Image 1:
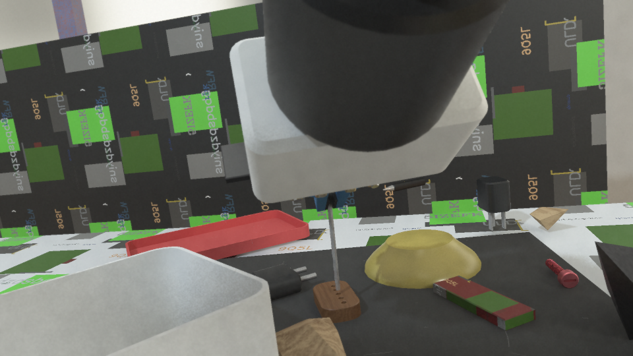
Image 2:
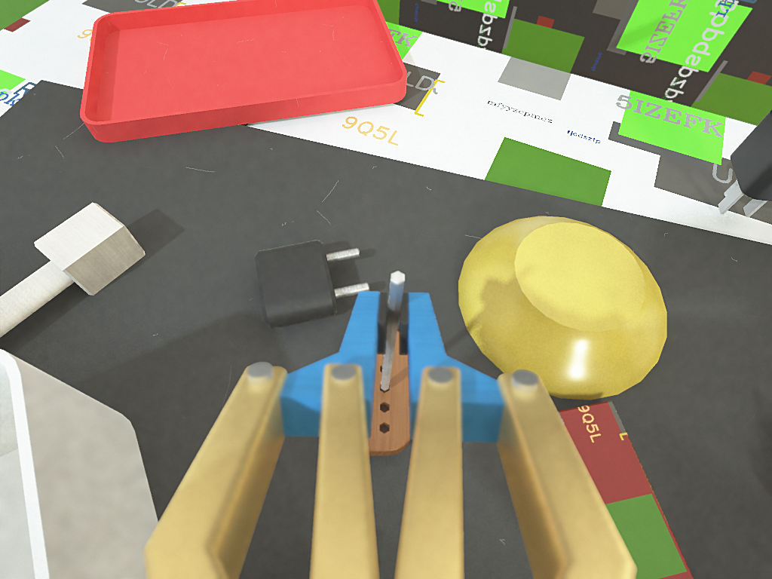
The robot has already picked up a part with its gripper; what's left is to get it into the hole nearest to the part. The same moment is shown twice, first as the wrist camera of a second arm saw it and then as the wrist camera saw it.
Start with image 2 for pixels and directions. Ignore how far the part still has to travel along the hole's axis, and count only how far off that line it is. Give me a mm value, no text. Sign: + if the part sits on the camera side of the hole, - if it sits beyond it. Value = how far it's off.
0.7
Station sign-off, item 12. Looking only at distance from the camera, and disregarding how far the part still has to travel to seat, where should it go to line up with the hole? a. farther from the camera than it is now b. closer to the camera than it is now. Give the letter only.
a
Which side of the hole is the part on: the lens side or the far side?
the lens side
